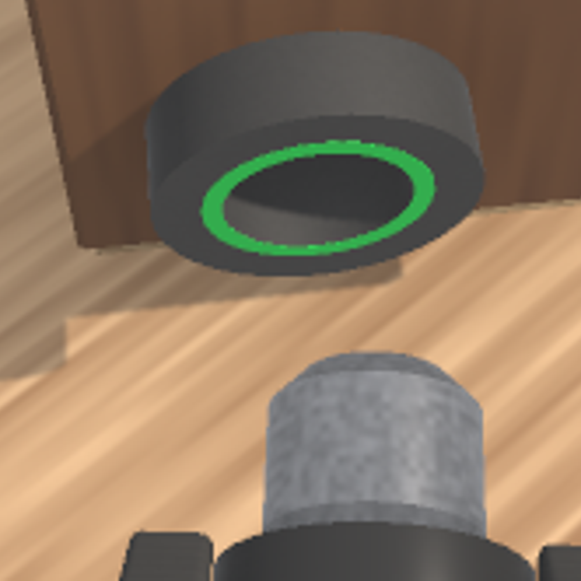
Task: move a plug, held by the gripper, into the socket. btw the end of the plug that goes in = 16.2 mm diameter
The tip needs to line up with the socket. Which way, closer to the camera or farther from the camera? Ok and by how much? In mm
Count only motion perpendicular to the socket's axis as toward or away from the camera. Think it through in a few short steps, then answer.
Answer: Tip at [375, 381], socket at [318, 201]
Gap along the axis ≈ 18.9 mm
Pushed straight in, it lands at [344, 159]
Its miss has a component of 38.4 px closer to the camera
Scale that way ≈ 5.64 px/mm
Offset = 38.4 / 5.64 = 6.8 mm
Answer: farther, 6.8 mm

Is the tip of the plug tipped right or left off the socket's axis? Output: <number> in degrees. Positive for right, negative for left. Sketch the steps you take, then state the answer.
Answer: Tip at [375, 381]
10 mm back along its center line: [374, 517]
If it were straight, that would be at [393, 516]
The difference has a component of 19.5 px left
At about 13.8 px/mm, that's 19.5 / 13.8 = 1.4 mm
Its tail end leans asin(1.4 / 10) = 8° that way, so its tip points right
Answer: 8
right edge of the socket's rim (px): [414, 188]
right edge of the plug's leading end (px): [449, 381]
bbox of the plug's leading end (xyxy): [301, 351, 449, 409]
